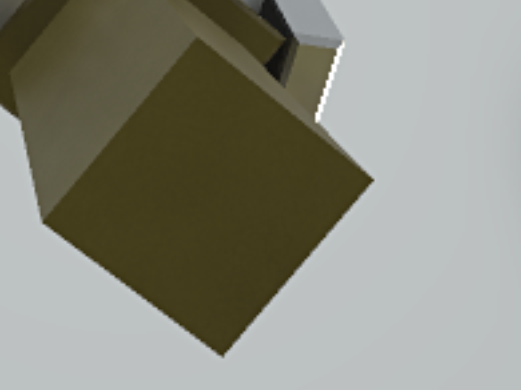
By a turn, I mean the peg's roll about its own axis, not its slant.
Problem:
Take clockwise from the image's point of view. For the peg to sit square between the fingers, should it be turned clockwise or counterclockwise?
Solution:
counterclockwise
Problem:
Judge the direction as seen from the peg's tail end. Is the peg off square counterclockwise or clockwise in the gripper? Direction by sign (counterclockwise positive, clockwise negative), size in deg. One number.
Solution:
29
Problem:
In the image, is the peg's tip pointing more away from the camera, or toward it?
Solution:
toward
